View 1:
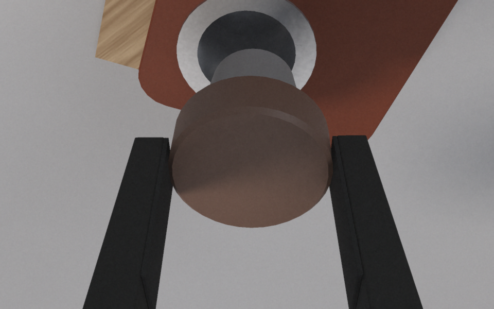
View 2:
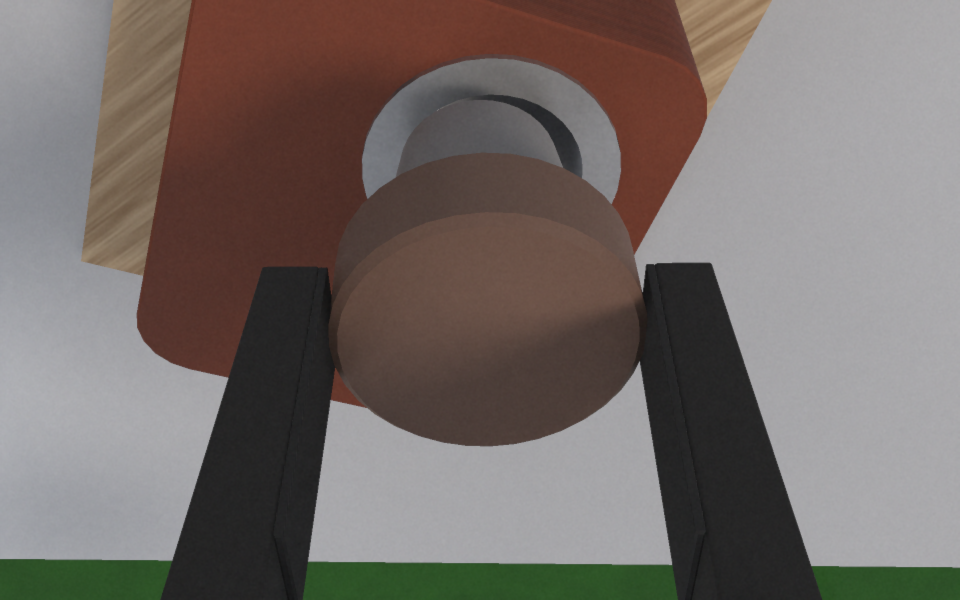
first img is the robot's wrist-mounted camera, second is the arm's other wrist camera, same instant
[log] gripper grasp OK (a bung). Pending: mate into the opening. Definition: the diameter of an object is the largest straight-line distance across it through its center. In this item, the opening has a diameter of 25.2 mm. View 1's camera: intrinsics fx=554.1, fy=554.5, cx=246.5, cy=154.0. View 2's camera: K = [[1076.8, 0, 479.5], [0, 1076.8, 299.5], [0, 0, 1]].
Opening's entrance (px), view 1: (246, 55)
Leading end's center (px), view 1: (253, 84)
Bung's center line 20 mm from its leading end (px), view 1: (251, 134)
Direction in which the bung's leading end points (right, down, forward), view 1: [0.03, -0.66, 0.75]
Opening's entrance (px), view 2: (491, 174)
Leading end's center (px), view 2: (479, 168)
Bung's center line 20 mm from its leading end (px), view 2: (484, 265)
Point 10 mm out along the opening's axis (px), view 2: (493, 218)
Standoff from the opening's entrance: 6 mm
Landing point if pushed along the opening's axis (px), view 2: (478, 144)
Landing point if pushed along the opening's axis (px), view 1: (253, 72)
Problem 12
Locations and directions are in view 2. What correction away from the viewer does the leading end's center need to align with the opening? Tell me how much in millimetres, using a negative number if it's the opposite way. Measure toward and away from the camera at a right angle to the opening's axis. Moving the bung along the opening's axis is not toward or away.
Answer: 5
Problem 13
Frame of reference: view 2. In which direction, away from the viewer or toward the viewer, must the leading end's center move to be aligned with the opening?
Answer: Away
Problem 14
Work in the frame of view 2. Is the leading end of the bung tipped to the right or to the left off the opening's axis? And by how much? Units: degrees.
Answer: Left, 1 degree
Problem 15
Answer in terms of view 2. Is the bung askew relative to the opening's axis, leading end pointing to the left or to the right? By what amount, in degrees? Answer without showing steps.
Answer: Left, 1 degree
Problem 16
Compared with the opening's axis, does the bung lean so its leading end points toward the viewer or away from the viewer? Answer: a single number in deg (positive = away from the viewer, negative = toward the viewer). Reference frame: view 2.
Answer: 0
